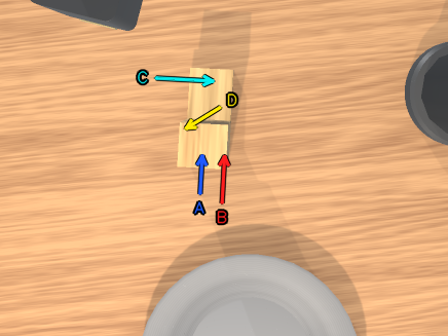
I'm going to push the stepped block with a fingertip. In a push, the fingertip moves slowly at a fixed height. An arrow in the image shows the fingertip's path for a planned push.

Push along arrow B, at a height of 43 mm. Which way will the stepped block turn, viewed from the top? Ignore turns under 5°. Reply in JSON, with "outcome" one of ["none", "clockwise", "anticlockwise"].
{"outcome": "anticlockwise"}
